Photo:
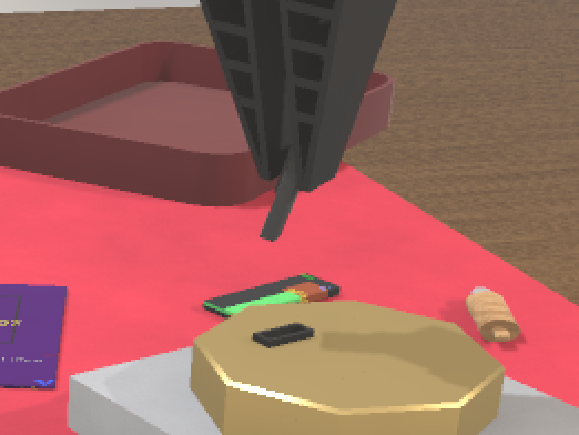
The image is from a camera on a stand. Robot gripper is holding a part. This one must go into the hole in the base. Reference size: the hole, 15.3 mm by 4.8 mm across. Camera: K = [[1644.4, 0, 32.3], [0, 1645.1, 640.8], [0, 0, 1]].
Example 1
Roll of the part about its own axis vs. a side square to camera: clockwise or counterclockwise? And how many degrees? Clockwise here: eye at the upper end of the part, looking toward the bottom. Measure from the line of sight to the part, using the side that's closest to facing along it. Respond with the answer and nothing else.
Clockwise, 5 degrees

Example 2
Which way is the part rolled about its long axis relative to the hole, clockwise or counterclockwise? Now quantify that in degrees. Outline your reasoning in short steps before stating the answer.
Across its bottom, its midline runs from (262, 233) to (277, 239)
Matched to the hole, that would run from (265, 234) to (274, 239)
So it's rolled about 39° counterclockwise
So: Counterclockwise, 39 degrees

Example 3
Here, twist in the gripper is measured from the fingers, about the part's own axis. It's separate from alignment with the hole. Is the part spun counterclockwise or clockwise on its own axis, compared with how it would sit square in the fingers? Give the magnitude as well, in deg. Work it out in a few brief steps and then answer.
Across its bottom, its midline runs from (262, 233) to (277, 239)
Square in the fingers, that would run from (264, 233) to (275, 239)
So it's rolled about 29° counterclockwise
So: Counterclockwise, 29 degrees

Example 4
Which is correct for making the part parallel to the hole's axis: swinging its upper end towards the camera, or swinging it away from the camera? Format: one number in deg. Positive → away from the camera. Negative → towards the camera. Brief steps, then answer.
Bottom at (270, 236)
10 mm back along its center line: (282, 204)
If it were straight, that would be at (273, 202)
The difference has a component of 1.3 px away from the camera
At about 1.0 px/mm, that's 1.3 / 1.0 = 1.3 mm
Its upper end leans asin(1.3 / 10) = 7° that way, so its bottom points towards the camera
So: -7

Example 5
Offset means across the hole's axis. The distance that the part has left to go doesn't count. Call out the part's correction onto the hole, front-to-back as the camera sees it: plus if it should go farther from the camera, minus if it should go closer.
-4.0 mm

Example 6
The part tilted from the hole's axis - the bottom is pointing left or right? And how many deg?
Left, 16 degrees
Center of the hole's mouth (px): (283, 331)
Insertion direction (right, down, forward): [-0.02, 0.85, 0.52]

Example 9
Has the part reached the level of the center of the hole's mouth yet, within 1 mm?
No
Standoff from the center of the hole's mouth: 27.2 mm
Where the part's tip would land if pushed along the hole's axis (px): (261, 325)
